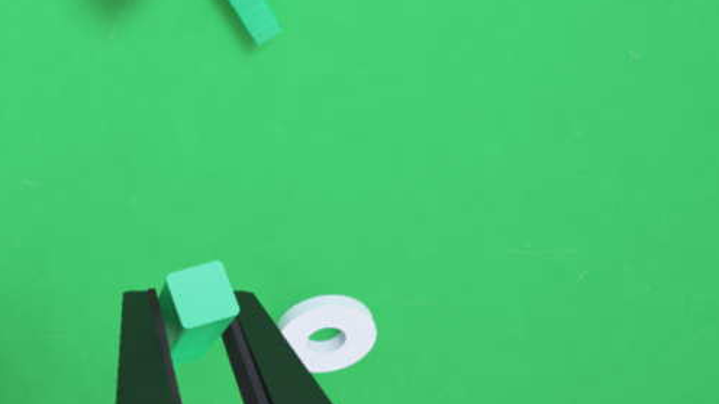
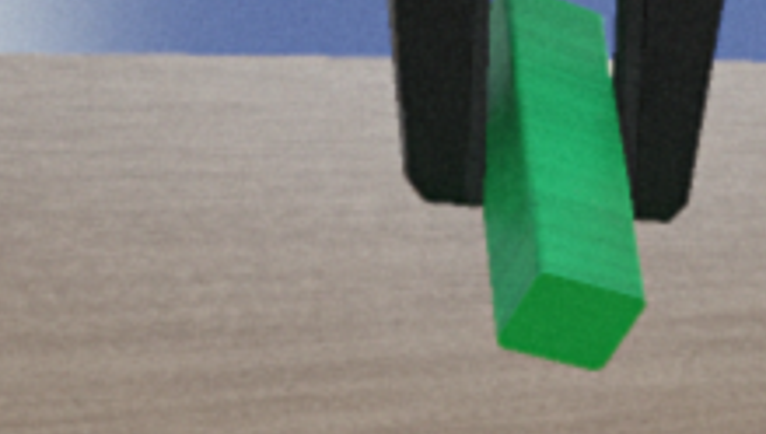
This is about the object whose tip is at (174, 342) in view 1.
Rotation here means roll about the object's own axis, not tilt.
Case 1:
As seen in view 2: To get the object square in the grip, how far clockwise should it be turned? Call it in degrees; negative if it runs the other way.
-16
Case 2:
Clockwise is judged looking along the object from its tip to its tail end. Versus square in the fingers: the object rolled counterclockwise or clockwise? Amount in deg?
16° clockwise
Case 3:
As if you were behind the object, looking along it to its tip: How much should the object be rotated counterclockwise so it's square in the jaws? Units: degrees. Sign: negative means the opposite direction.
-16
